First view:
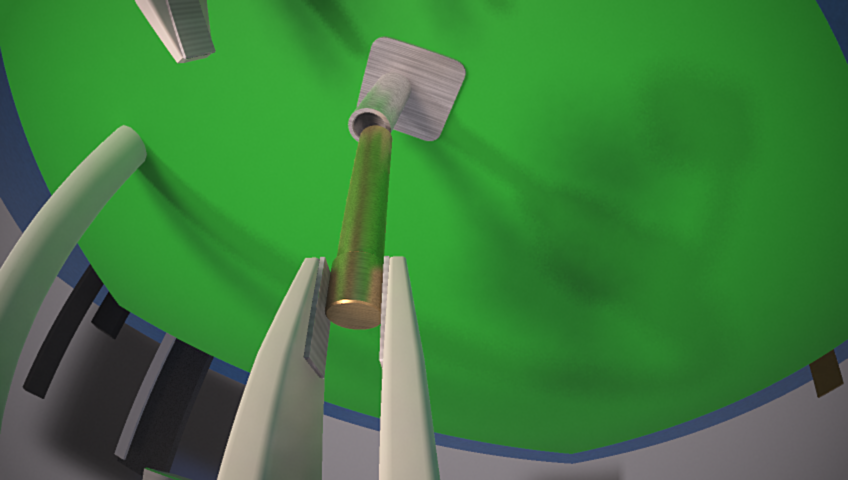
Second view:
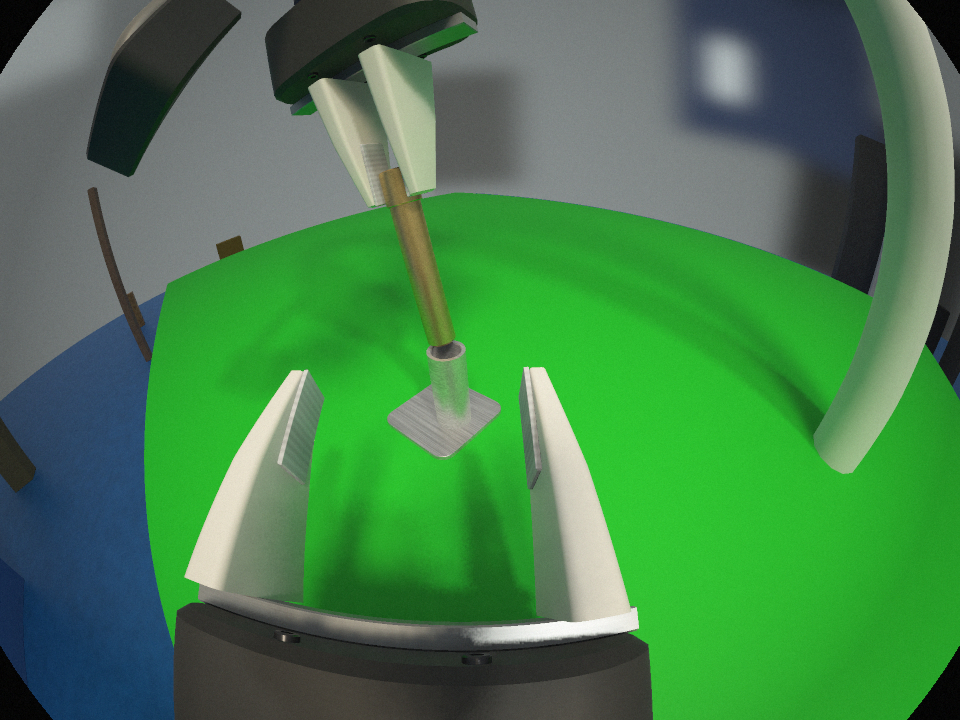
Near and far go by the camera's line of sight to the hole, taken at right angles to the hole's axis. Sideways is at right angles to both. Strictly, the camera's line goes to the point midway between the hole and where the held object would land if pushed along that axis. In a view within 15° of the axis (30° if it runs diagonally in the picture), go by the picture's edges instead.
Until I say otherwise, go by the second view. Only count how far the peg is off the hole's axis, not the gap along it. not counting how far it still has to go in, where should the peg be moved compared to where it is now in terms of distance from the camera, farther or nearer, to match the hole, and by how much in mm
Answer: nearer, 5 mm

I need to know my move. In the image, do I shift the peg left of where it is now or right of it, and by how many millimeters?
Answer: Right of it, 1 mm

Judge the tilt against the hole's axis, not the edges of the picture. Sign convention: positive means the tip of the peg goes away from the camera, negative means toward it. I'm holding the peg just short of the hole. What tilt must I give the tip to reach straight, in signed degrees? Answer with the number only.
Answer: 7

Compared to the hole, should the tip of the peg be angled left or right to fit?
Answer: Left.

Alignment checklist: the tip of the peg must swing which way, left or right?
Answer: left
